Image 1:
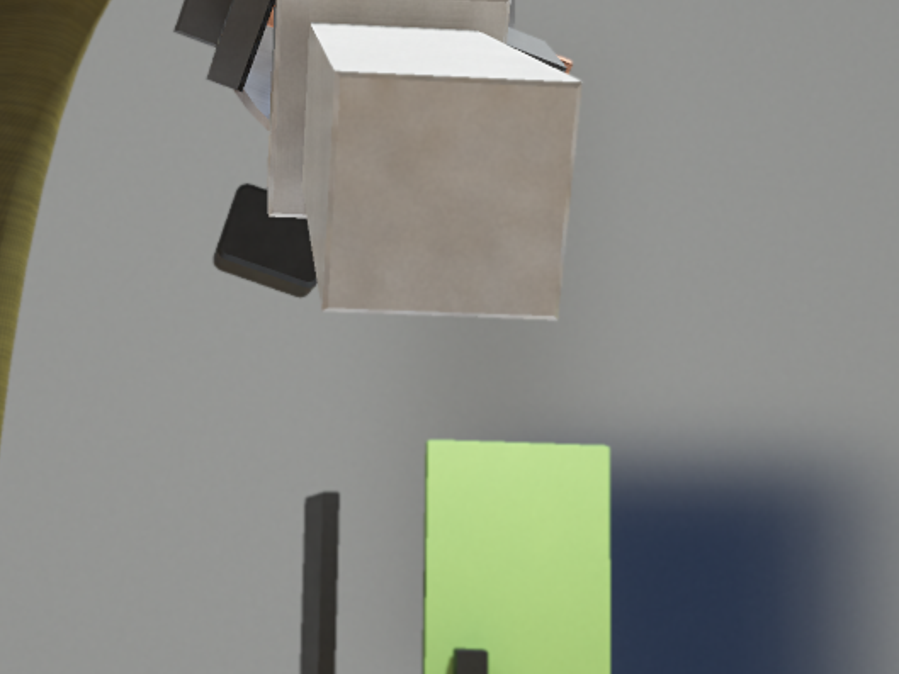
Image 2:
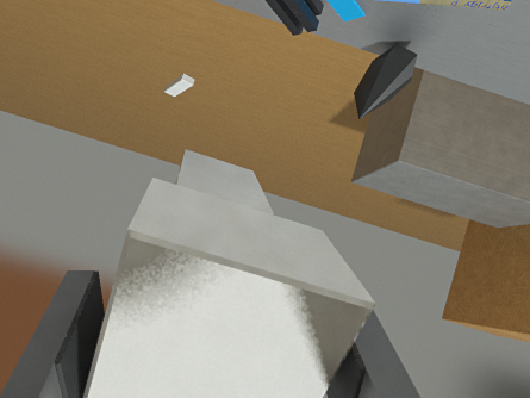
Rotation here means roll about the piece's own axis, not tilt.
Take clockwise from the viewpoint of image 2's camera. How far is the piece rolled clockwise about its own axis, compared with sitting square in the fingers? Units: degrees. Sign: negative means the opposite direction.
+18

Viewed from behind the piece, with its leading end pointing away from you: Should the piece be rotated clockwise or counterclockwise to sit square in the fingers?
Counterclockwise
